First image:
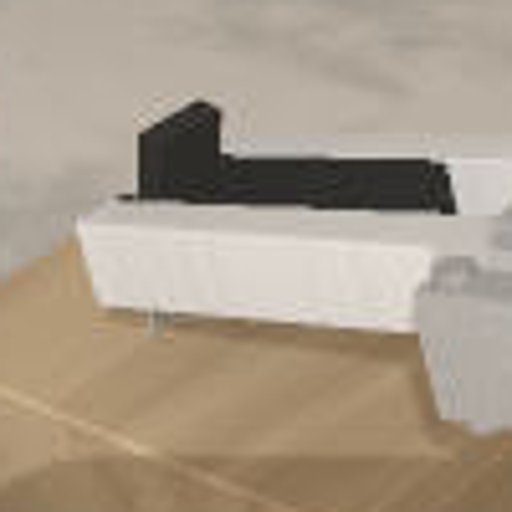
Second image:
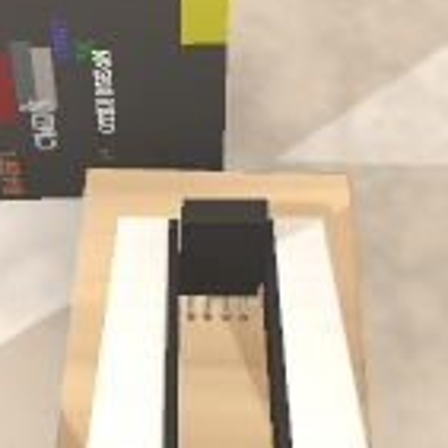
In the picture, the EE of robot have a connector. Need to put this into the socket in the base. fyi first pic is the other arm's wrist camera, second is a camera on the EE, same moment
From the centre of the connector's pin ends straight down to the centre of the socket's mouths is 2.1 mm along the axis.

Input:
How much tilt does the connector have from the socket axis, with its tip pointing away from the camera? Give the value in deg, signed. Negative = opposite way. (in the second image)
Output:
4.6
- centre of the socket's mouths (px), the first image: [173, 334]
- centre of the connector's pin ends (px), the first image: [171, 320]
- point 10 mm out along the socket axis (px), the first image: [170, 265]
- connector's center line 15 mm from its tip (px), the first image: [176, 216]
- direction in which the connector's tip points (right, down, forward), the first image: [-0.15, 0.81, 0.57]
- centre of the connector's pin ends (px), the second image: [216, 308]
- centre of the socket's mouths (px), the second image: [217, 316]
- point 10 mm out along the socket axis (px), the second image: [218, 279]
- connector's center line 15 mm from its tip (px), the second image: [221, 258]
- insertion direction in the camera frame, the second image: [0.00, 0.73, 0.68]
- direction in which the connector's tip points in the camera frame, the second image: [-0.03, 0.68, 0.74]
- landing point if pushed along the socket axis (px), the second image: [216, 315]
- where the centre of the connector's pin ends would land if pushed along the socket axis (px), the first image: [172, 335]
